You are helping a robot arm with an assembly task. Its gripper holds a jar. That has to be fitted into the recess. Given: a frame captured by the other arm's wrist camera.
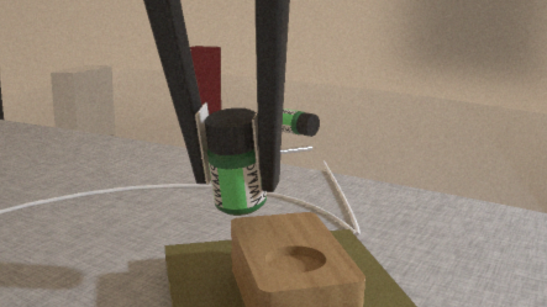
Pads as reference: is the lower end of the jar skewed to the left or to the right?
right
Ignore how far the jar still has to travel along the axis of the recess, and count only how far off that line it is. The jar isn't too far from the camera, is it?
Yes, it is.
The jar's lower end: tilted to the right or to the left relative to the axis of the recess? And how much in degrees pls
4.7° right
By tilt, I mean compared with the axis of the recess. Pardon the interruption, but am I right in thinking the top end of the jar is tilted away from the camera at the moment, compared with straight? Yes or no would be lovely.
No
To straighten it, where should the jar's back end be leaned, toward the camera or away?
It should be leaned away from the camera.
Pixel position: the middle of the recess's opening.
(295, 258)
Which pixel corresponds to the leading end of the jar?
(241, 204)
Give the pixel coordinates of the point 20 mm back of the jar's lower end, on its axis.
(236, 163)
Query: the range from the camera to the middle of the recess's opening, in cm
22.8 cm
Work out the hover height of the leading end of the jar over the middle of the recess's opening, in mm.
9.5
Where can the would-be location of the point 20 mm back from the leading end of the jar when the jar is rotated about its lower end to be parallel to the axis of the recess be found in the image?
(240, 160)
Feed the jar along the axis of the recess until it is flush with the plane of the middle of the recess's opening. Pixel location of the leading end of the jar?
(241, 224)
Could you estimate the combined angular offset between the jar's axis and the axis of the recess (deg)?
10.8
